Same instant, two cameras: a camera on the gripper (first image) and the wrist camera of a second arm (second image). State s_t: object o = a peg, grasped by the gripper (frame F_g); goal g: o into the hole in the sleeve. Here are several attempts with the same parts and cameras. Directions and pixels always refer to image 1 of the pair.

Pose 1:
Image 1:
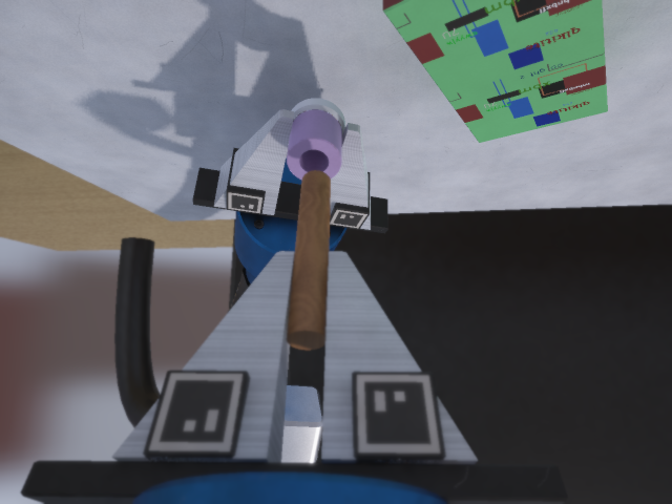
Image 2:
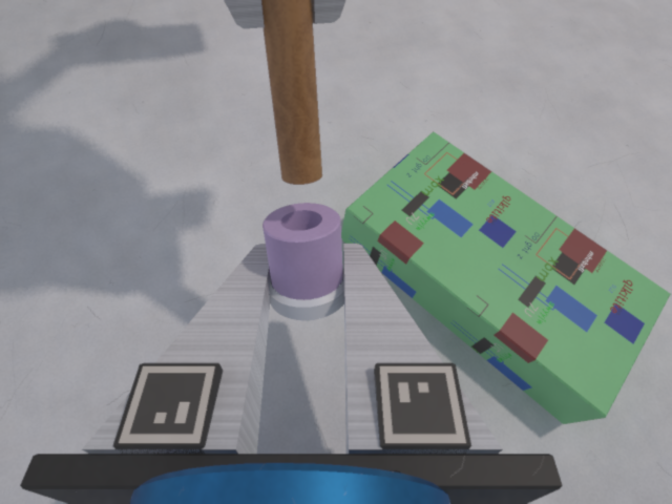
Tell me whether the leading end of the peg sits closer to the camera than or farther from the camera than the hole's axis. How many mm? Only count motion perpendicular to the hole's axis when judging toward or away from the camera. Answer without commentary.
0.6 mm closer

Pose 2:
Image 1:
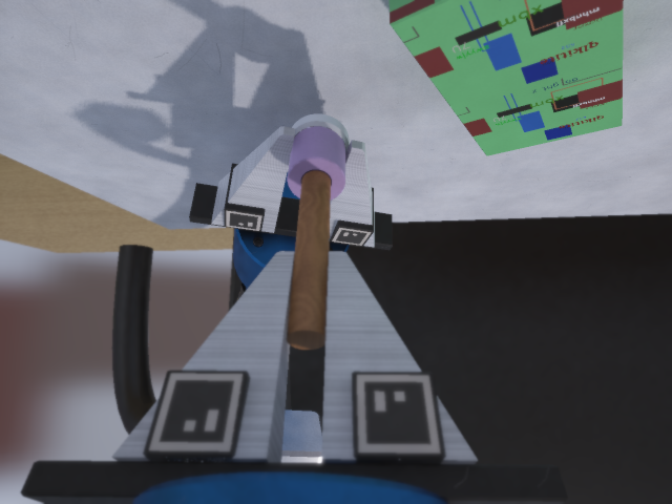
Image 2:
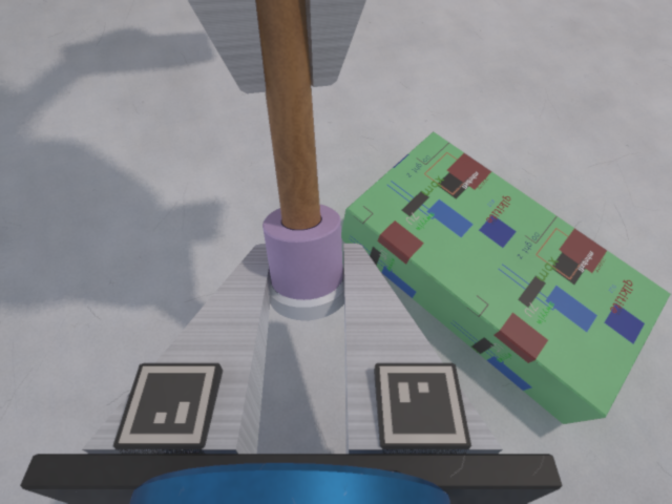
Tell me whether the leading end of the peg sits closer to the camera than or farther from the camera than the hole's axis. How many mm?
0.0 mm

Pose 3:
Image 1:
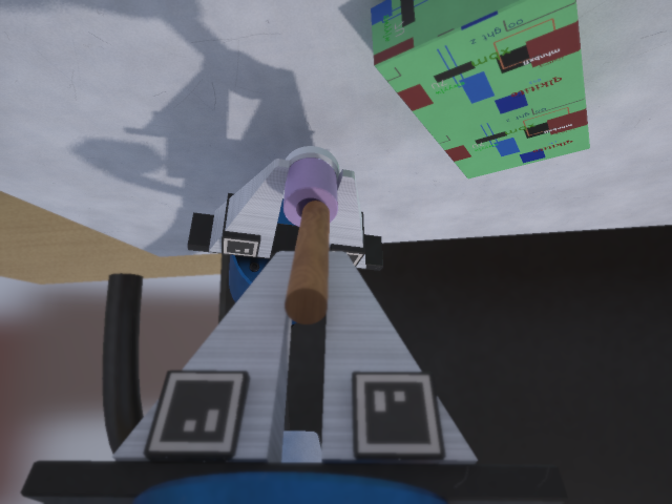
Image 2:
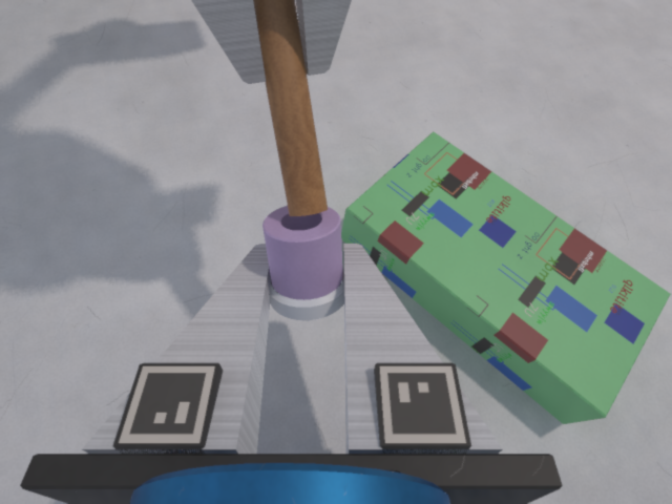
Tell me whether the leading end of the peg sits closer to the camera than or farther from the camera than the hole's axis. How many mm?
0.3 mm farther

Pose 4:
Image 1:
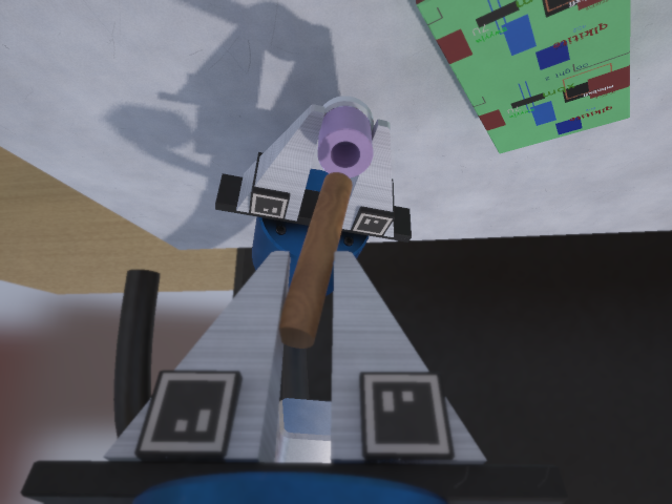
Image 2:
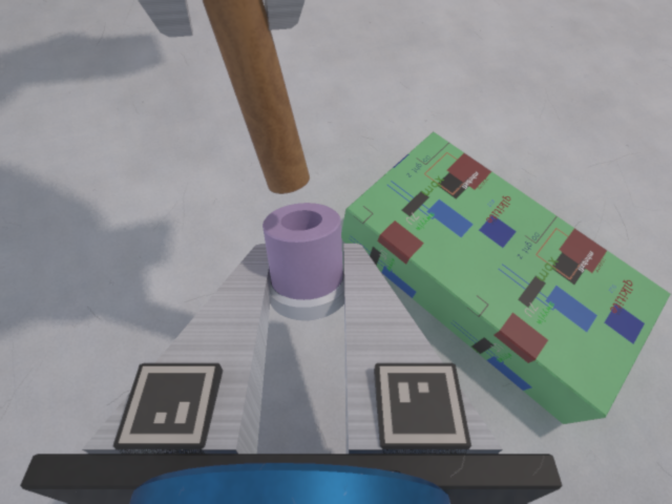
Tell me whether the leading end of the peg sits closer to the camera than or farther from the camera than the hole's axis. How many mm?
4.0 mm farther
